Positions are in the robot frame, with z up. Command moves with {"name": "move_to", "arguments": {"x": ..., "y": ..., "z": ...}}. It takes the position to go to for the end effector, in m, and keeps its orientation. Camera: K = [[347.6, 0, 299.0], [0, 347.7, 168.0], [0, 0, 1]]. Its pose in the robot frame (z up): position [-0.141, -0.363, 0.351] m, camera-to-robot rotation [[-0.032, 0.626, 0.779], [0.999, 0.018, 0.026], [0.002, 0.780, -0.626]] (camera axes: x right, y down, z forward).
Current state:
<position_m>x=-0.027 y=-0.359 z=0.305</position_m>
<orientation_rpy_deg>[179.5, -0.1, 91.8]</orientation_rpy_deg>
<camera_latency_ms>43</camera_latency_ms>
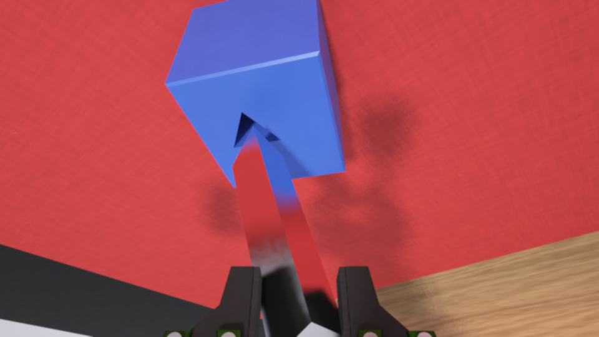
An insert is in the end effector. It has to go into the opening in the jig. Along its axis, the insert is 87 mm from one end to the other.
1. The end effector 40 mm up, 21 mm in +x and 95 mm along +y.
{"name": "move_to", "arguments": {"x": -0.006, "y": -0.264, "z": 0.345}}
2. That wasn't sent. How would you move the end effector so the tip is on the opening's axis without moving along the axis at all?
{"name": "move_to", "arguments": {"x": -0.021, "y": -0.363, "z": 0.305}}
